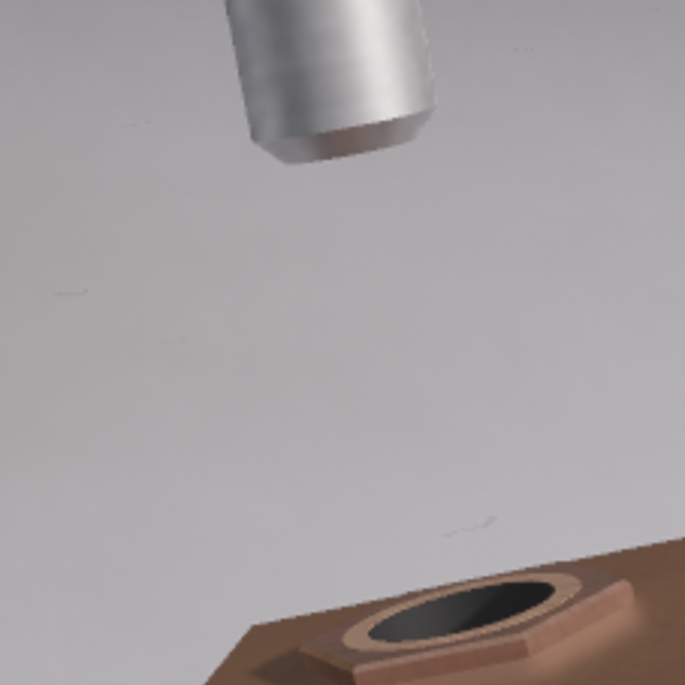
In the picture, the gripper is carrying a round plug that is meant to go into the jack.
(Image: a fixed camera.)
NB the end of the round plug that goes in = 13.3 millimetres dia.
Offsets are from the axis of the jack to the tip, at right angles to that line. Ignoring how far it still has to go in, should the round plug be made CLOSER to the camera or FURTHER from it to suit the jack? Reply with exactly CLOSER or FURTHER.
CLOSER
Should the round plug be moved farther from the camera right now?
No
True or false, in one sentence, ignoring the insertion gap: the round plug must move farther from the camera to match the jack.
False, it must not move farther from the camera.
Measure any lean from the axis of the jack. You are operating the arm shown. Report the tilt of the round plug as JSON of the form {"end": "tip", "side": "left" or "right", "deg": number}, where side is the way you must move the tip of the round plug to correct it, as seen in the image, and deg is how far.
{"end": "tip", "side": "right", "deg": 3}
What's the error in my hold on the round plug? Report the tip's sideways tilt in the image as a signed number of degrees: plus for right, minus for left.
-3°
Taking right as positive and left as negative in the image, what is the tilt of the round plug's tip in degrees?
-3°
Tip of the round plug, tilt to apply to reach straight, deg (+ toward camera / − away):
-2°
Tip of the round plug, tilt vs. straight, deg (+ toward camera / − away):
2°
